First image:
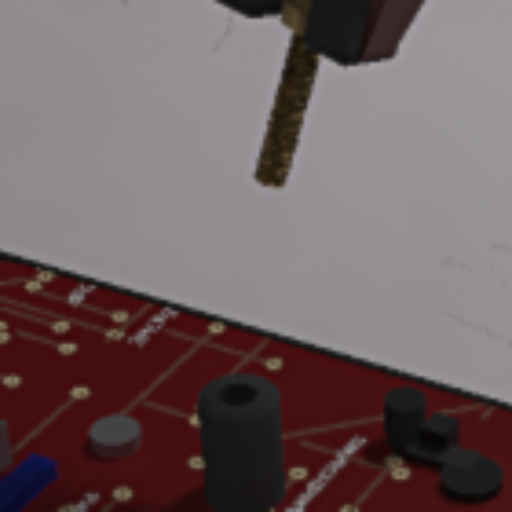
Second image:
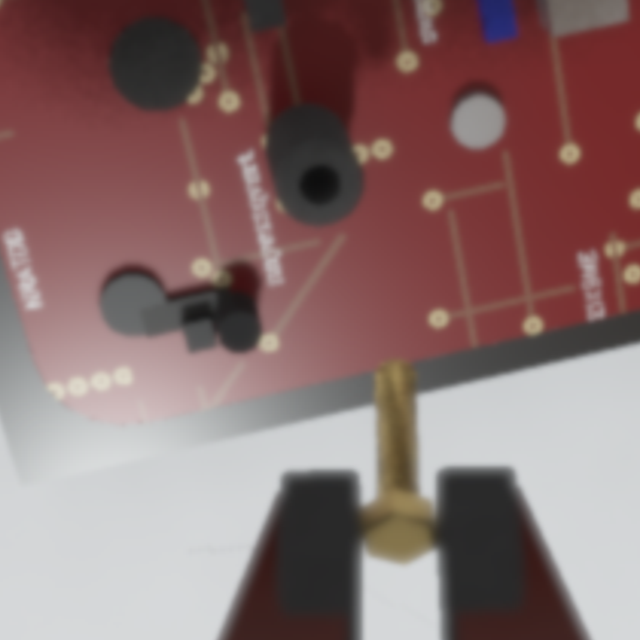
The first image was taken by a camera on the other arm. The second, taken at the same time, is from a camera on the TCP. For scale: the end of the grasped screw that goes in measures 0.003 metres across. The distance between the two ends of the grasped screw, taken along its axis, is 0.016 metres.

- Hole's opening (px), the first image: (237, 394)
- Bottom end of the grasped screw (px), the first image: (269, 181)
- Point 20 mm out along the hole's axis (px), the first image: (222, 195)
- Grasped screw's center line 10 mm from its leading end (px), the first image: (298, 74)
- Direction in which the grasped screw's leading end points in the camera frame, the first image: [-0.30, 0.87, 0.40]
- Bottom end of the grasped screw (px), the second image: (395, 373)
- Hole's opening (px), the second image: (320, 185)
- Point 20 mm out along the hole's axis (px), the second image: (351, 276)
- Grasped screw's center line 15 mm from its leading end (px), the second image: (399, 526)
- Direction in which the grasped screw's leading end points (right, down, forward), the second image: [0.00, -0.67, 0.74]
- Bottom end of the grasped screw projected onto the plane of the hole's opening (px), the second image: (367, 293)
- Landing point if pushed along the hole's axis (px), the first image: (278, 332)

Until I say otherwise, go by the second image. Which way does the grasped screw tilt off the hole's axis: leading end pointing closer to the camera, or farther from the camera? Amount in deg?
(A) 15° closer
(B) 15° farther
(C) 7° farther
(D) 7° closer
A

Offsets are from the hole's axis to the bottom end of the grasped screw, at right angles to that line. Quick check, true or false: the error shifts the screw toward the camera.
False

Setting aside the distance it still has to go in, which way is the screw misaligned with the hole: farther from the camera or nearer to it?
Farther

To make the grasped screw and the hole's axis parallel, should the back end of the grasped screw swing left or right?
Right

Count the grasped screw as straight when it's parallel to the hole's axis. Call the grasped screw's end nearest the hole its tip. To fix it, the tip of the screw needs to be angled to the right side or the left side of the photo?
It needs to be angled to the left side.

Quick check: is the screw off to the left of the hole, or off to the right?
It's off to the right.

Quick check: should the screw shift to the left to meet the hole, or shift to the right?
It should shift to the left.

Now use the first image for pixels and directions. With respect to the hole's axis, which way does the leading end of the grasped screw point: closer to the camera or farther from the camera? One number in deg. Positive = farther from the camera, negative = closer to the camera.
-8

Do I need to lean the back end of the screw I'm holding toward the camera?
Yes.

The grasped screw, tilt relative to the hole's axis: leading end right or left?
Left

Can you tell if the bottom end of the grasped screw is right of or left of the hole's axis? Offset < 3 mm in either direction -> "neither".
Right

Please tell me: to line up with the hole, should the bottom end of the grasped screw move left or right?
Left
